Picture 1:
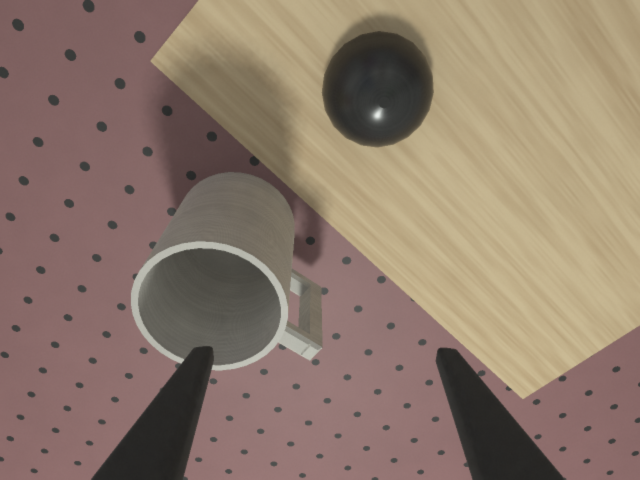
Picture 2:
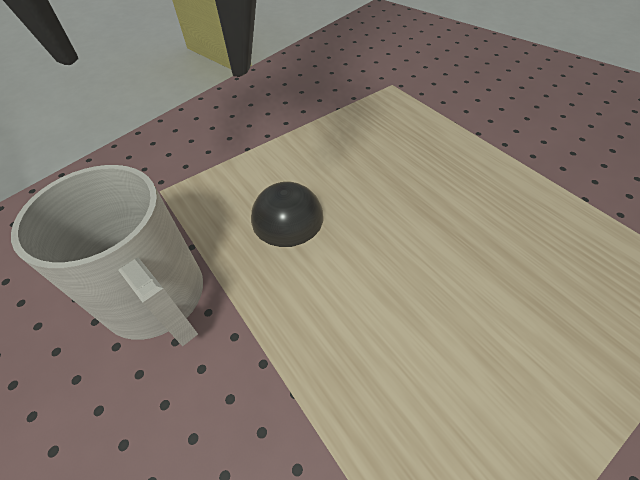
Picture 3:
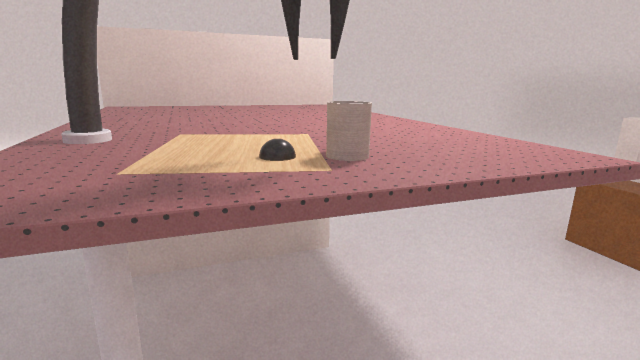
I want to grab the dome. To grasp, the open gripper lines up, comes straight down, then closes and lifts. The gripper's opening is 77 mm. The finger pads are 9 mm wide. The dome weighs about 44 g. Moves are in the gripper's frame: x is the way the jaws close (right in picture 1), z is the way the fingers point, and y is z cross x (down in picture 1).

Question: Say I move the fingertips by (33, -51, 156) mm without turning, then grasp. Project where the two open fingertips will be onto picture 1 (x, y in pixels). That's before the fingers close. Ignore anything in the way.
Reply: (311, 106) and (444, 108)

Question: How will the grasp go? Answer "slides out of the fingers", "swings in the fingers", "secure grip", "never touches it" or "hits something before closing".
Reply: secure grip
